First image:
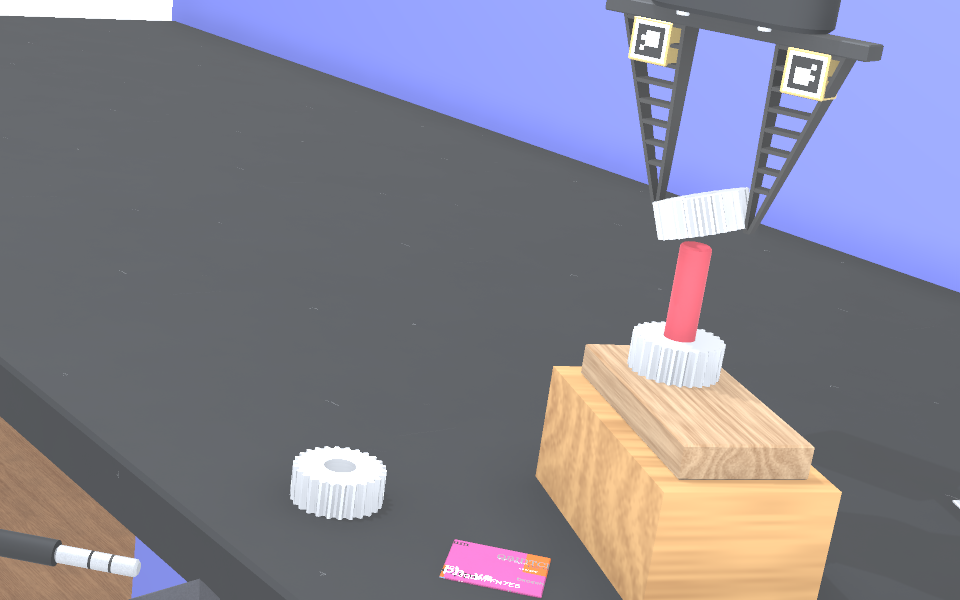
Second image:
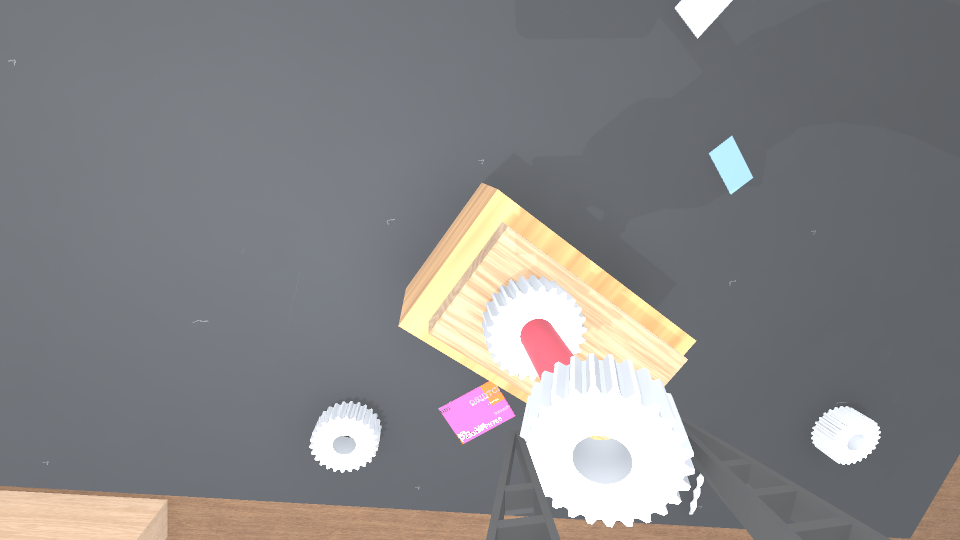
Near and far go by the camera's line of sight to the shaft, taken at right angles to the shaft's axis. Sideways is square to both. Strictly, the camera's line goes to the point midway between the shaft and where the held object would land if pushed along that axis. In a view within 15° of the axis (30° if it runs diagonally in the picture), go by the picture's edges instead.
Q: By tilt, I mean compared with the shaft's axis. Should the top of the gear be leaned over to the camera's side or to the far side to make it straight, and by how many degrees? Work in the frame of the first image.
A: To the camera's side, 8 degrees.

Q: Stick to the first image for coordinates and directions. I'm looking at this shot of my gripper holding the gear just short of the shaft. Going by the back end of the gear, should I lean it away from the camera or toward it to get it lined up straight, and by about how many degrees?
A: Toward the camera, 8°

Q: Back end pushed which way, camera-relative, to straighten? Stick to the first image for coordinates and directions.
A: Toward the camera.

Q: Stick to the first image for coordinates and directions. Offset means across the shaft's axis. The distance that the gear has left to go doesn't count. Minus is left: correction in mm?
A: -2.6 mm

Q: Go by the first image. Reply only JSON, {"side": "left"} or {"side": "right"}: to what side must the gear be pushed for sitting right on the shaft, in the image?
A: {"side": "left"}

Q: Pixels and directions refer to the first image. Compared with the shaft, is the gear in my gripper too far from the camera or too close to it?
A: It's too close to the camera.

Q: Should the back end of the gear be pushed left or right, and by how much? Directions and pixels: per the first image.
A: Right, 19°
